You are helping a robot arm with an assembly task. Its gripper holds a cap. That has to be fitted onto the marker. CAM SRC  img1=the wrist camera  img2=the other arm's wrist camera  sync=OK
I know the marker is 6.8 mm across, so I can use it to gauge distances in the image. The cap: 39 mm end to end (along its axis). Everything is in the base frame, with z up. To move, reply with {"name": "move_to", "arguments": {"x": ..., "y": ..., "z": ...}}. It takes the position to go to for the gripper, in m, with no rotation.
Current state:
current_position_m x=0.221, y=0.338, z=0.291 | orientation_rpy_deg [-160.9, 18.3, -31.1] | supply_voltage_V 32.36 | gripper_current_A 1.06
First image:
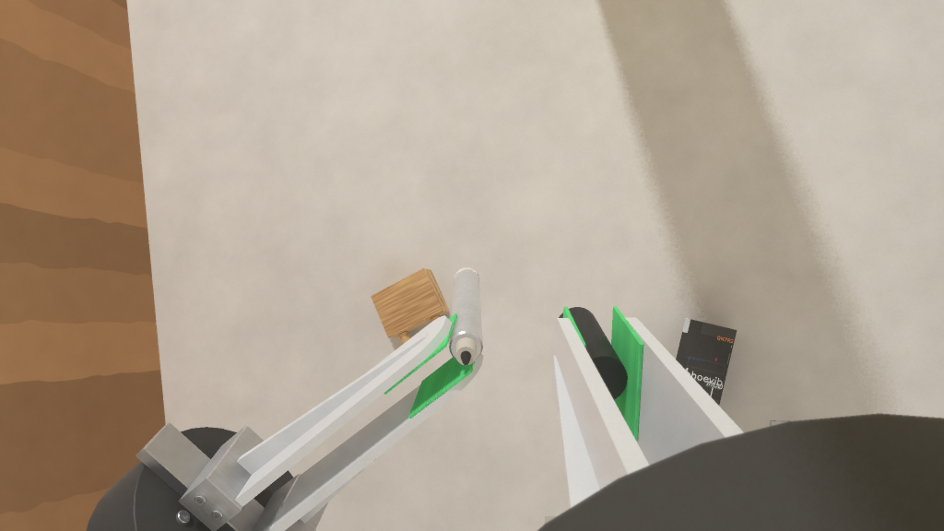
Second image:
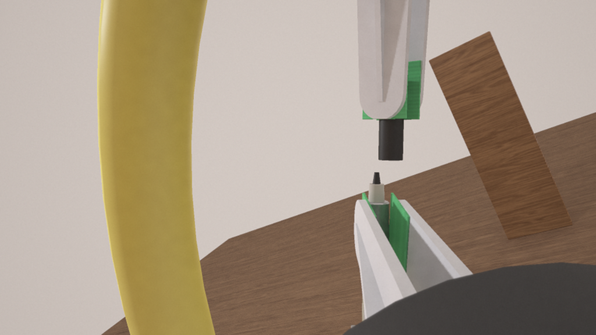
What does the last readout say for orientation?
[-160.9, 18.3, -31.1]
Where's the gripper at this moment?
x=0.221, y=0.338, z=0.291
